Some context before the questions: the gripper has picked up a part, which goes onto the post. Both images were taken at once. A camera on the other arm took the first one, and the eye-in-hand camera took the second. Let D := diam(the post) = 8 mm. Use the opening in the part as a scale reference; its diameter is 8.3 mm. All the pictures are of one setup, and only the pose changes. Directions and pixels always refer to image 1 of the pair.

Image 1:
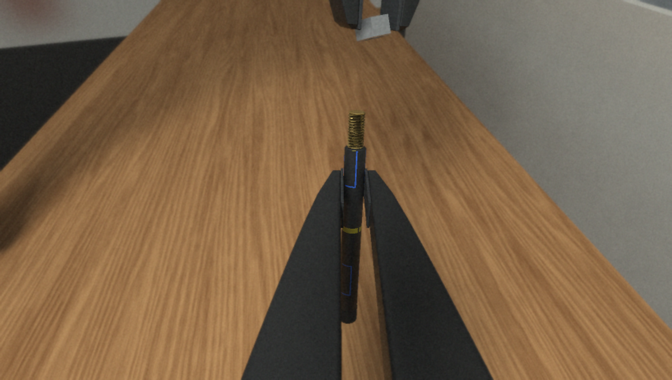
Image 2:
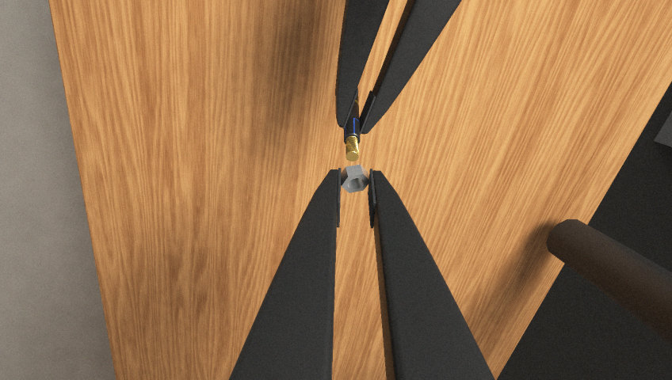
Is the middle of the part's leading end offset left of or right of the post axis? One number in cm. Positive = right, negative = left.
0.54
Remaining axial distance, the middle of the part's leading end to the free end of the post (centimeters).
3.05 cm

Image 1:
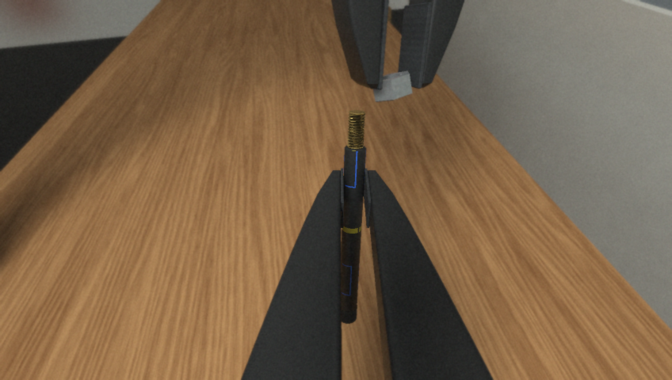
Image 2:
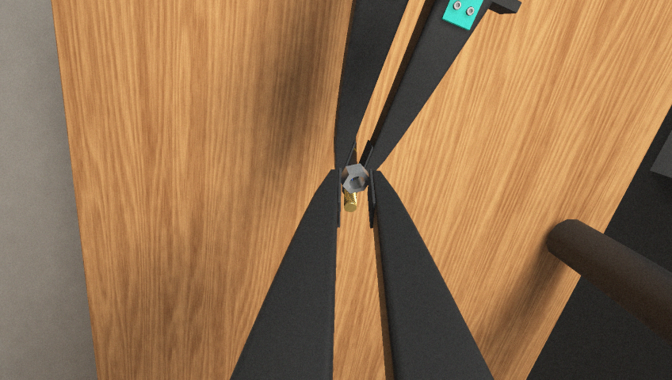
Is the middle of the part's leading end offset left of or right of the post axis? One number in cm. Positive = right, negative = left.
1.40
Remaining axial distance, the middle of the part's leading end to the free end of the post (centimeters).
1.18 cm

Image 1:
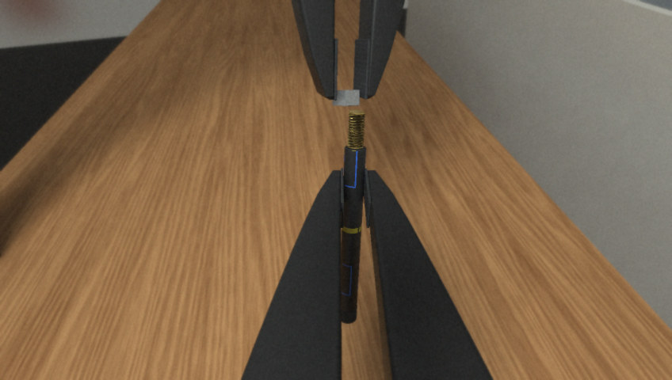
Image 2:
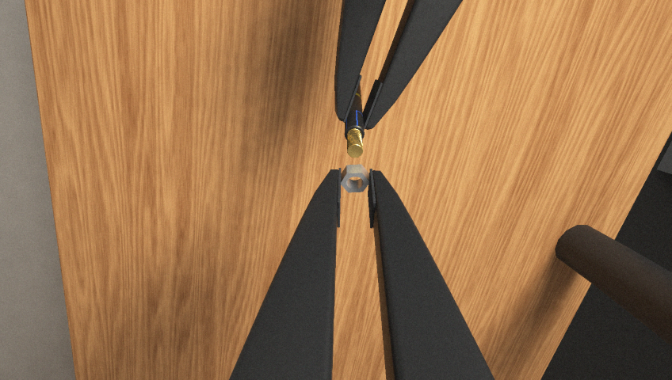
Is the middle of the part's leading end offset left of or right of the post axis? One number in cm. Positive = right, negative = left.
-0.51
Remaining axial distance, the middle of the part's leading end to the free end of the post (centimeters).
0.08 cm

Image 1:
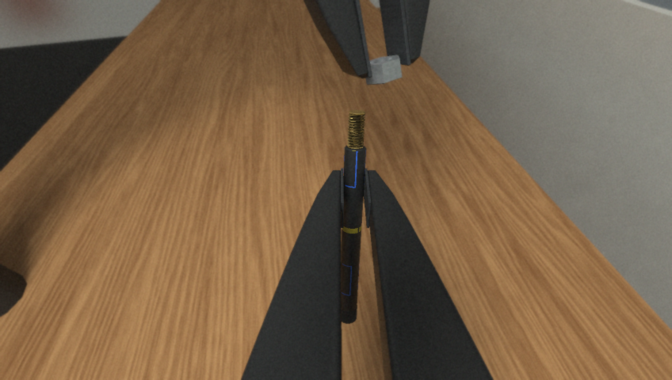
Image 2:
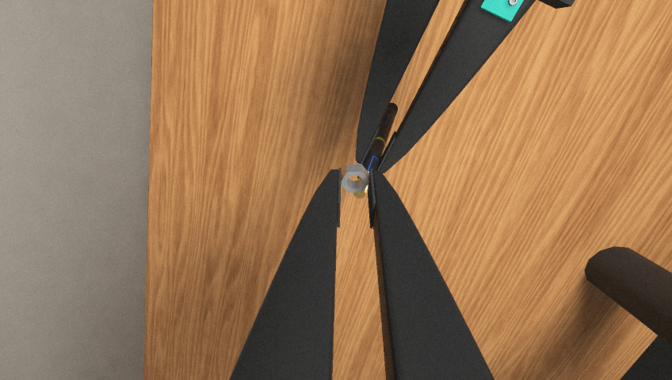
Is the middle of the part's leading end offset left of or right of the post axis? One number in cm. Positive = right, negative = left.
1.02
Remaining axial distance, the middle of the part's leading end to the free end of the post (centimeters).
1.66 cm
